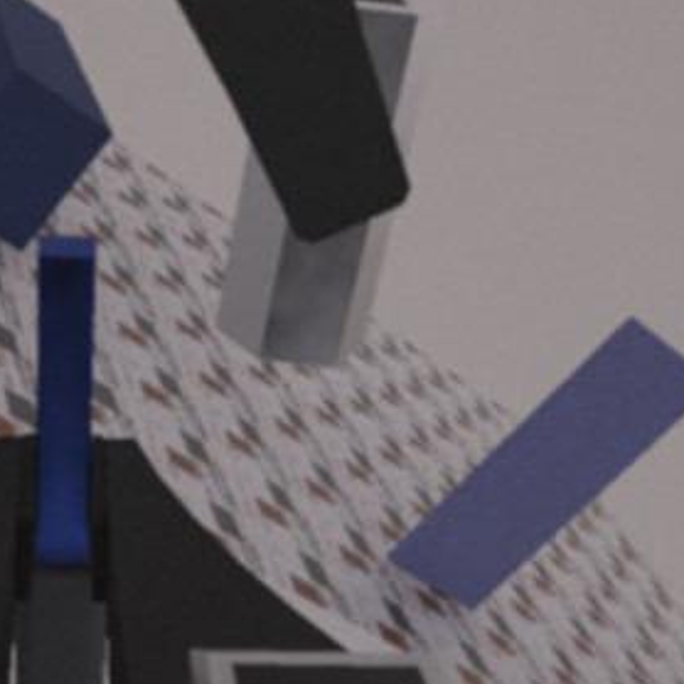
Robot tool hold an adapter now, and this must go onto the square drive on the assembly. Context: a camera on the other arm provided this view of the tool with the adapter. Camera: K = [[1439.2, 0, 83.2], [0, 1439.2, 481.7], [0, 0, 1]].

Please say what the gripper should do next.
Tilt the adapter's back end 6 deg to the left, pivoting on its leading end. Shift the adapter 22.5 mm to the left and 23.1 mm away from the viewer. Then slide it straight on.

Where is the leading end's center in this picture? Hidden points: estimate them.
[288, 338]

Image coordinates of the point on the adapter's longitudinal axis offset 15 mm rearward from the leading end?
[321, 182]

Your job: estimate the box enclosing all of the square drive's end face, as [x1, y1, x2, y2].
[37, 234, 97, 257]

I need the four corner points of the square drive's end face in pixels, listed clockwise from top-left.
[38, 234], [96, 235], [97, 257], [37, 255]

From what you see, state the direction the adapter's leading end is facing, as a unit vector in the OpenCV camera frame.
[-0.12, 0.86, 0.50]

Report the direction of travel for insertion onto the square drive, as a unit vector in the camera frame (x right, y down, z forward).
[-0.02, 0.86, 0.50]

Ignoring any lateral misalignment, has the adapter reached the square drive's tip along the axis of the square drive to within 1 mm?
yes

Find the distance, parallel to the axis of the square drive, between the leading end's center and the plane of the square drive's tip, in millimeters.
0.8 mm

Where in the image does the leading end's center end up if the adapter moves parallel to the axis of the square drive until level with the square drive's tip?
[287, 346]

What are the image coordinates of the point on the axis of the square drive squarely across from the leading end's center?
[67, 238]

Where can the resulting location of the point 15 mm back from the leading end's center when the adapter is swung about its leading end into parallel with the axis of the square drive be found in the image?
[304, 181]

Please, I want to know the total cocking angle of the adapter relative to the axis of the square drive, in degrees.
6
